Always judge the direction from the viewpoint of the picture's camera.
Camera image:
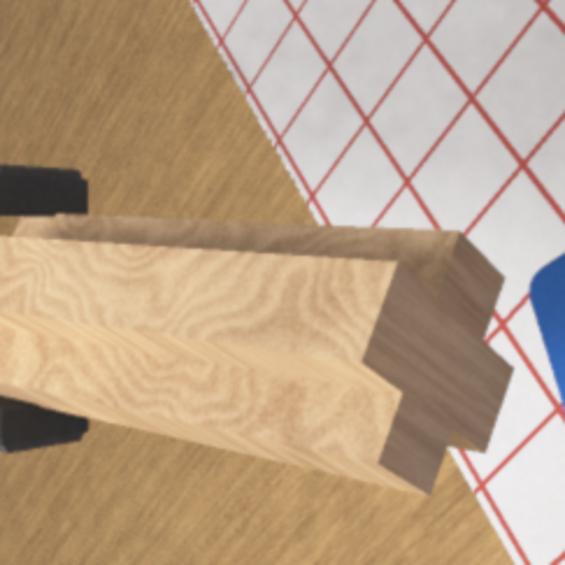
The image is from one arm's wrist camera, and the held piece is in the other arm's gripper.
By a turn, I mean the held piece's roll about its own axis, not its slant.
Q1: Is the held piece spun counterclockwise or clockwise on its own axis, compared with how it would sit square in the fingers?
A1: clockwise
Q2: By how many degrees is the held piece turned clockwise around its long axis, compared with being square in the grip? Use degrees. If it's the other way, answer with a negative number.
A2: +28
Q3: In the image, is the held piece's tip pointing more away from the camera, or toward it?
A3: toward
